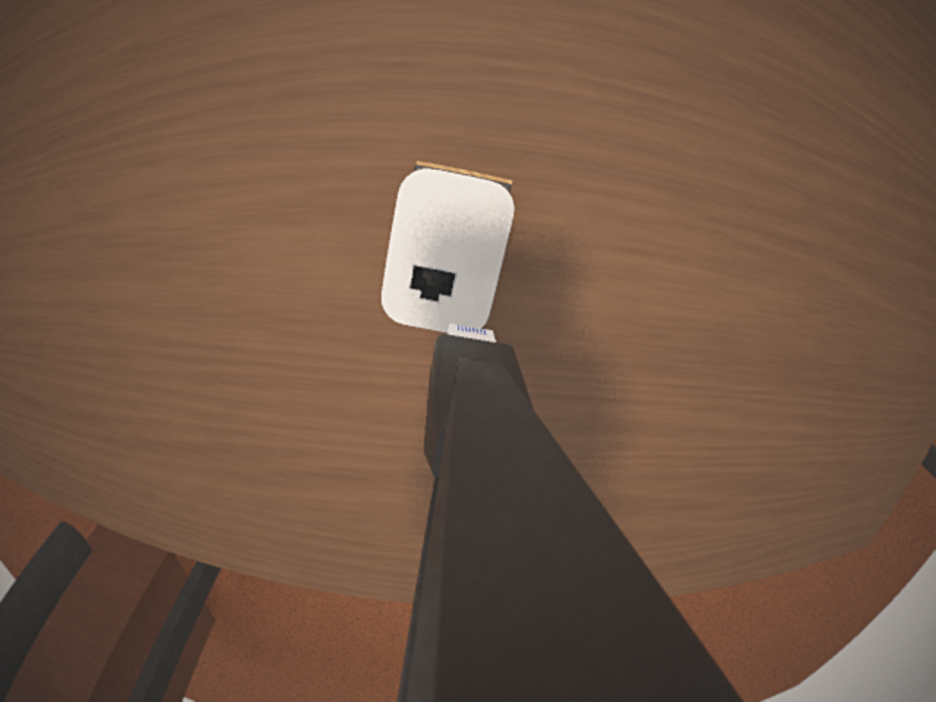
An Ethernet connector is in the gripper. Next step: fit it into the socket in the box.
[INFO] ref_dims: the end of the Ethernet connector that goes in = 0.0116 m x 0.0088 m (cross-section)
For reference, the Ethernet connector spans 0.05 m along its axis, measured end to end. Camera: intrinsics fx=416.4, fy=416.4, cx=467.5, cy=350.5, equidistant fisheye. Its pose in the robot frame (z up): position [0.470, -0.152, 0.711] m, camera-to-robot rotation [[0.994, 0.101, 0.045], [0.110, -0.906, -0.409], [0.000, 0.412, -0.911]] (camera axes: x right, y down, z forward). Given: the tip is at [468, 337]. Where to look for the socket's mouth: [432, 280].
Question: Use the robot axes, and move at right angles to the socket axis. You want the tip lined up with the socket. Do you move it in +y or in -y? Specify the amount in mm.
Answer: 11.9 mm +y
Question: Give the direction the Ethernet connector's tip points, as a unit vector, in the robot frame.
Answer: [-0.04, 0.01, -1.00]
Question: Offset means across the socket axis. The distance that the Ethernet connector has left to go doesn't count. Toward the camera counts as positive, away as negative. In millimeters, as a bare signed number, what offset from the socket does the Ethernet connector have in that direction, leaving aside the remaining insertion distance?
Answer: -11.7
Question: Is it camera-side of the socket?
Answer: No.
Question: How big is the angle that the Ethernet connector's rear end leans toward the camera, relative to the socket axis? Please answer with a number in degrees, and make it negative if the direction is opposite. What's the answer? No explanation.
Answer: -1
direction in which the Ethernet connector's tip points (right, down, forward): [-0.04, -0.43, 0.90]
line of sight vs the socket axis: 15 degrees
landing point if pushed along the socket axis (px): [468, 324]
